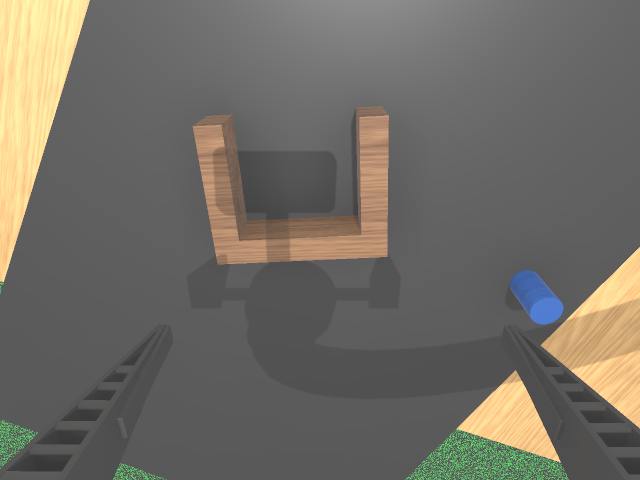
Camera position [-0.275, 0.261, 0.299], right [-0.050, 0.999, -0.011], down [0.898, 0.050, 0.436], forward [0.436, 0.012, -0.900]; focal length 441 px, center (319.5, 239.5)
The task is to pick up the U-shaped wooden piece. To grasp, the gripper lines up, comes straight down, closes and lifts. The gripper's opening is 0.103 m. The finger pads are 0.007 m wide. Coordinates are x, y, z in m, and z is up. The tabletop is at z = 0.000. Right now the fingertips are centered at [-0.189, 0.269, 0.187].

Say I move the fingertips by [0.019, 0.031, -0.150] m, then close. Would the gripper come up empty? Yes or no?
Yes

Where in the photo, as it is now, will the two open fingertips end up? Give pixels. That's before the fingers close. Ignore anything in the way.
[297, 212] and [458, 212]
